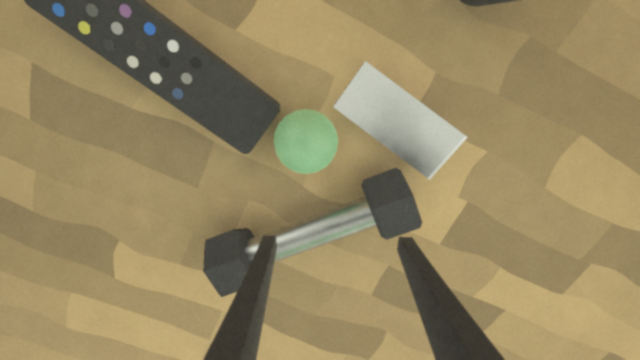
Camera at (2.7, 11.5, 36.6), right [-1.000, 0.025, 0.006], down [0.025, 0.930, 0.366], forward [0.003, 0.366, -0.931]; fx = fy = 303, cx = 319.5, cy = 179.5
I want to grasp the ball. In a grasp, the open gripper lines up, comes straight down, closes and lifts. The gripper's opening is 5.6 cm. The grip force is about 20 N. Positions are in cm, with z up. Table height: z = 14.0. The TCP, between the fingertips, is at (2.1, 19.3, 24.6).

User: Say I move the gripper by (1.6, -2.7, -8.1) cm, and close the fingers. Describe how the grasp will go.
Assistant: It's held firmly, and lifts cleanly.

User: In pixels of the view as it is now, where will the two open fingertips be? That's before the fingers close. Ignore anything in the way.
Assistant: (265, 141) and (347, 142)

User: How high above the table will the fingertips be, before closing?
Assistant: 2.5 cm
